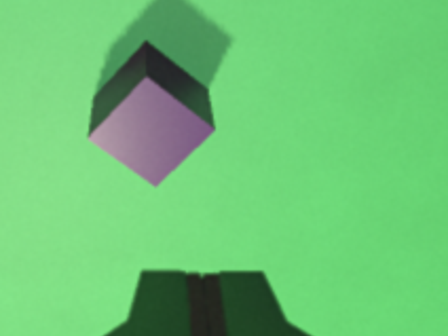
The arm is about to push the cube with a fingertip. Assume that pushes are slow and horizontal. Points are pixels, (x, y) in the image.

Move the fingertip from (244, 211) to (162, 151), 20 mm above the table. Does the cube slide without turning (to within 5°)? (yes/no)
no
